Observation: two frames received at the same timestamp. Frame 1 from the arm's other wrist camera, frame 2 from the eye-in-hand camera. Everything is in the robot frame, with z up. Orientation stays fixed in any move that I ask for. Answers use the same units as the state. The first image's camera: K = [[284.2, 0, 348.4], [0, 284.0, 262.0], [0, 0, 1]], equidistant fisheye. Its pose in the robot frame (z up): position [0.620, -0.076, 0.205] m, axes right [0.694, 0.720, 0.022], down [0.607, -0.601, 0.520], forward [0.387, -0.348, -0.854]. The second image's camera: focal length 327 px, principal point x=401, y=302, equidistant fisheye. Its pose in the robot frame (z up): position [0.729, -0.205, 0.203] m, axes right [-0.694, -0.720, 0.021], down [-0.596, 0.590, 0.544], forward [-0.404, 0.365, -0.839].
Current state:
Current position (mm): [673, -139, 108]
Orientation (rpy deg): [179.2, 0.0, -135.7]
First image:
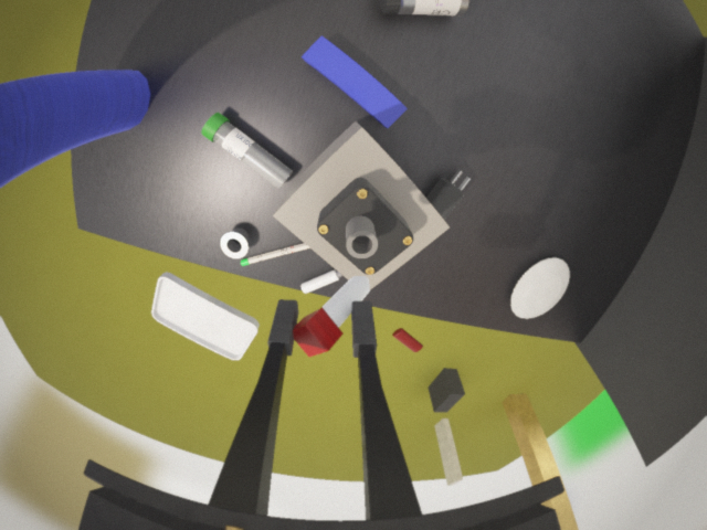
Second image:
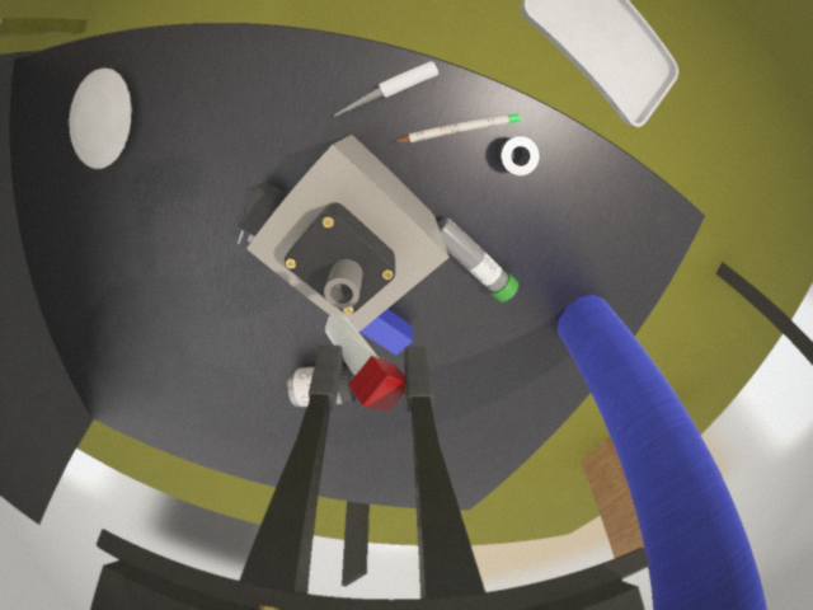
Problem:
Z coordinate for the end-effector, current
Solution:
108
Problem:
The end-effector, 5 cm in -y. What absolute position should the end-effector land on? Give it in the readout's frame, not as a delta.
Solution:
[673, -189, 108]
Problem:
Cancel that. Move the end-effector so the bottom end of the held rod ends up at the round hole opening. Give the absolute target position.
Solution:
[670, -136, 79]
